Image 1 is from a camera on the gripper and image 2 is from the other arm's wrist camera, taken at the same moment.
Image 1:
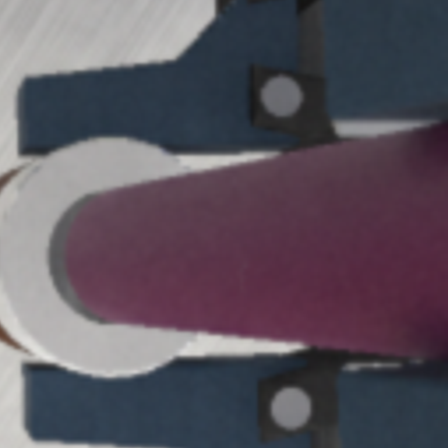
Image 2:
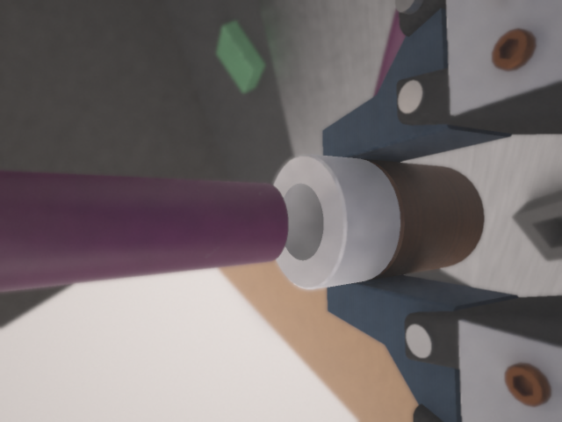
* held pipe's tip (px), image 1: (132, 255)
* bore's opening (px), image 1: (115, 256)
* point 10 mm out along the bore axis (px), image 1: (138, 256)
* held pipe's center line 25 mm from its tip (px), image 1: (224, 251)
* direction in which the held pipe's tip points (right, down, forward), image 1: [-0.33, 0.05, 0.94]
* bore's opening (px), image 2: (299, 221)
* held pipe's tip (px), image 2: (265, 222)
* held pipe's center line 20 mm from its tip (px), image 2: (146, 226)
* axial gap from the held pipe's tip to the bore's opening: 7.3 mm
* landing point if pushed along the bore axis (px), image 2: (299, 221)
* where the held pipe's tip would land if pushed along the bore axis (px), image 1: (115, 255)

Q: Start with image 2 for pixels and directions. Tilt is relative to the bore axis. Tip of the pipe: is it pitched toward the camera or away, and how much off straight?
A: Away, 4°
